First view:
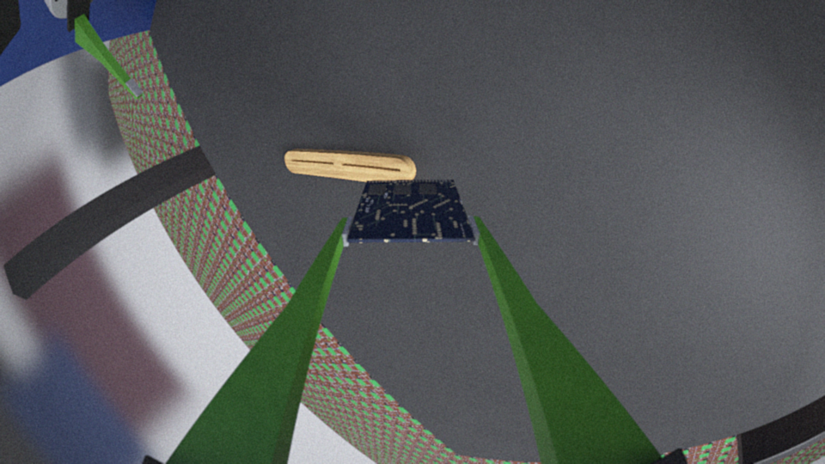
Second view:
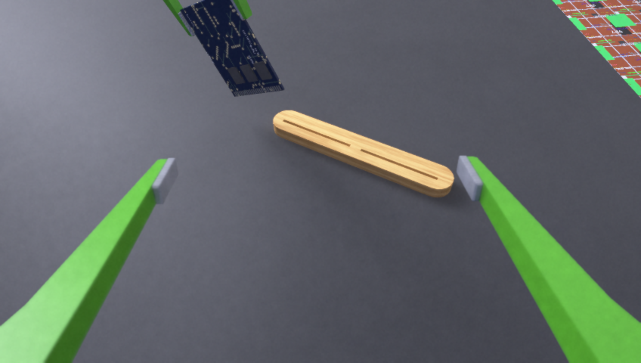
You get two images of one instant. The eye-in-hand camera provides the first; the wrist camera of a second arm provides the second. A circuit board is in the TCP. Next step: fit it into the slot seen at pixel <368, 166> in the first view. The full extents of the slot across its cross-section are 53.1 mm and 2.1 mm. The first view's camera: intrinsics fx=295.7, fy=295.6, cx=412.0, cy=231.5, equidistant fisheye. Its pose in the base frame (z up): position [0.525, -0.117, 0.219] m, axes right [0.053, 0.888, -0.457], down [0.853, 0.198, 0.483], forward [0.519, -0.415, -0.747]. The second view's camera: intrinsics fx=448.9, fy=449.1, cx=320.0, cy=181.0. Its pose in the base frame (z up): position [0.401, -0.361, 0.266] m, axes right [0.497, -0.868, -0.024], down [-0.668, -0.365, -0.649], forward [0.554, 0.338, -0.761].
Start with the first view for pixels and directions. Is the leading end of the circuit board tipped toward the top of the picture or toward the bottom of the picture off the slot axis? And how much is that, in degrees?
up, 14°

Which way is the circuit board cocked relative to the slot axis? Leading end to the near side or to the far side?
far side

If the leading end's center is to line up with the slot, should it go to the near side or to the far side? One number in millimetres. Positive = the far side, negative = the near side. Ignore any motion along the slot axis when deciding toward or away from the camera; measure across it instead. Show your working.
The first view: leading end at (410, 180), slot at (368, 166)
The second view: leading end at (258, 93), slot at (315, 132)
Let g be the gap along the axis, d the offset away from the first view's camera, and s the offset downward in the first view
s ≈ 22.5 mm
In the first view it looks -17.9 mm out along the axis: 0.65 g + 0.76 d - 0.06 s = -17.9
In the second view it looks -38.1 mm across the axis (right is positive): 1.0 d - 0.01 s = -38.1
Solving: g = 18.8 mm, d = -37.9 mm
So: +37.9

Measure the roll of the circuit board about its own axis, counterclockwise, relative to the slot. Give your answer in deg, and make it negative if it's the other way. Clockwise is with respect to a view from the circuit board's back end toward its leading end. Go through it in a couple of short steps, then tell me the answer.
Across its leading end, its midline runs from (367, 181) to (452, 180)
Matched to the slot, that would run from (368, 183) to (452, 178)
So it's rolled about 3° clockwise
So: -3
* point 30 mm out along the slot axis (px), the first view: (342, 181)
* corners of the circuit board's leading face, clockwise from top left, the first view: (367, 180), (452, 179), (452, 182), (368, 182)
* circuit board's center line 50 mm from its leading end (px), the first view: (410, 220)
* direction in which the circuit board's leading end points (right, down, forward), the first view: [-0.01, -0.51, 0.86]
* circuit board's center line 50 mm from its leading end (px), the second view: (218, 26)
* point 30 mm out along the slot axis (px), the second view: (314, 98)
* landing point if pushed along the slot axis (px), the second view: (261, 113)
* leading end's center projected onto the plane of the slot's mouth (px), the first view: (423, 171)

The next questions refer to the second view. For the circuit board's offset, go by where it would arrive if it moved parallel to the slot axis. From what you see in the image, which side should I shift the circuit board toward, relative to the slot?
The right

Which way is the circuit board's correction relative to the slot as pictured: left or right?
Right
